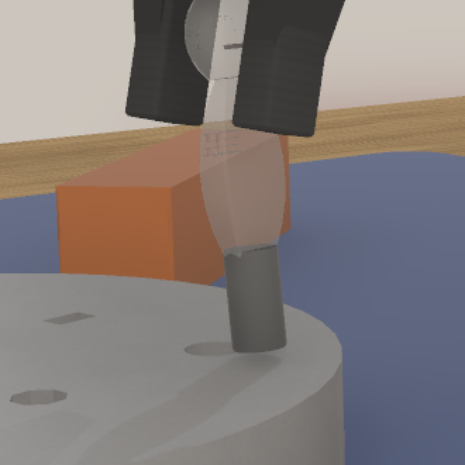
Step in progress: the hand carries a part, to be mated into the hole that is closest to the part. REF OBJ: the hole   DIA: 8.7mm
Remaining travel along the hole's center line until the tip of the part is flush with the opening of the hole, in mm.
1.5 mm
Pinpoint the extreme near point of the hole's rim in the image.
[213, 355]
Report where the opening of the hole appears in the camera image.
[213, 348]
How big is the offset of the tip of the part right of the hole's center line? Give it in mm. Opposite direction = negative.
+6.6
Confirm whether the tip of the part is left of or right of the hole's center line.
Right
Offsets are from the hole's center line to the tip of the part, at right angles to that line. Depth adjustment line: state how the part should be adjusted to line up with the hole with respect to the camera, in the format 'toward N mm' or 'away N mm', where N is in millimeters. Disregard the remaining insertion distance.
away 6.5 mm
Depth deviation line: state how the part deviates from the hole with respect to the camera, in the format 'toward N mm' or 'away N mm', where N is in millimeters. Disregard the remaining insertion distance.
toward 6.5 mm
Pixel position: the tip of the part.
[259, 347]
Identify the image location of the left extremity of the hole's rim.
[184, 349]
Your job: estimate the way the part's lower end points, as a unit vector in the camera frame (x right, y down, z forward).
[0.10, 0.99, 0.06]
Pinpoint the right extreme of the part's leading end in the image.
[287, 345]
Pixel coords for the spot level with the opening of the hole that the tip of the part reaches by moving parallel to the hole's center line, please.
[260, 358]
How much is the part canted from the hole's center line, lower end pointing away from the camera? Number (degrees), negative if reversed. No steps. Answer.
-4
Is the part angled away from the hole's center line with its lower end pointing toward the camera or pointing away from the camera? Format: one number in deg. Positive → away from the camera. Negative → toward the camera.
-4
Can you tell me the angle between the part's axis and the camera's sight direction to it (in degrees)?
80°
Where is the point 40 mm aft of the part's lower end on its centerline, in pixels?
[232, 66]
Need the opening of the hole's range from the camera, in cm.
26.8 cm
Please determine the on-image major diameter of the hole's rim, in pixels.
60 px
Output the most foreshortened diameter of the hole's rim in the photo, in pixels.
15 px
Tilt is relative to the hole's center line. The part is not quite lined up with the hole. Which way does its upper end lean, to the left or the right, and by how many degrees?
To the left, 4°
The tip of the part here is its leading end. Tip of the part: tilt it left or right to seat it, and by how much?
Left by 4°
